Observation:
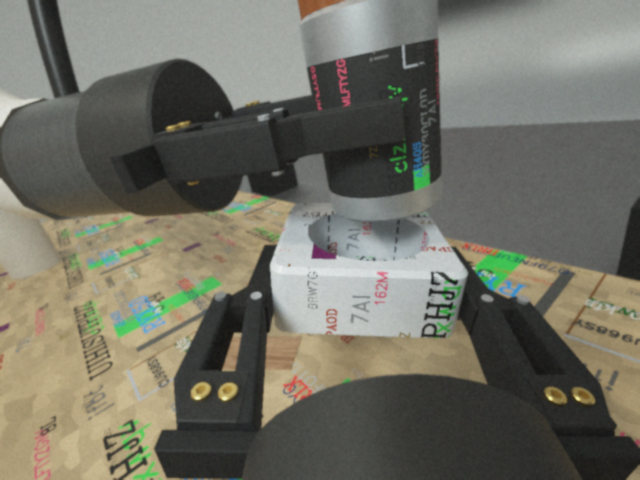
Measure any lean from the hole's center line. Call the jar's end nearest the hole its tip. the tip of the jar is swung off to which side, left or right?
right
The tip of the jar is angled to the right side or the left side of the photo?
It is angled to the right side.
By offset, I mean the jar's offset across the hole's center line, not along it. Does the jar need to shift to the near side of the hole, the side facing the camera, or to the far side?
near
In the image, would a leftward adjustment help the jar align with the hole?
Yes
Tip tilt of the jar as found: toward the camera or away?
As found, the tip is tilted 3° away from the camera.
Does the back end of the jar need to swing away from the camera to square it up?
Yes
